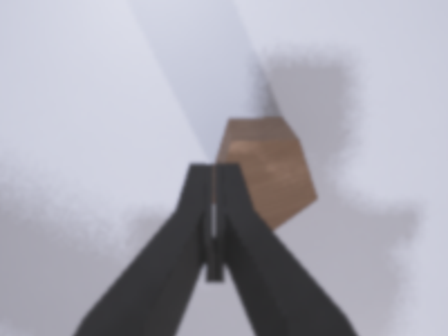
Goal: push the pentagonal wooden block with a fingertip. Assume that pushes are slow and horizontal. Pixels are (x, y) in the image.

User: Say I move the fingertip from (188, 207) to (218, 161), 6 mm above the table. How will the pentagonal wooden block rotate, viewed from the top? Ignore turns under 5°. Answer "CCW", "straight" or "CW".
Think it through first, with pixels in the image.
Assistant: In the image, it goes mostly up.
The center of mass is at (260, 168). Projected to the push's height, it's at (257, 157).
The push's line passes left of the center of mass.
Pushing up, left of the center of mass, turns it clockwise.
Answer: CW
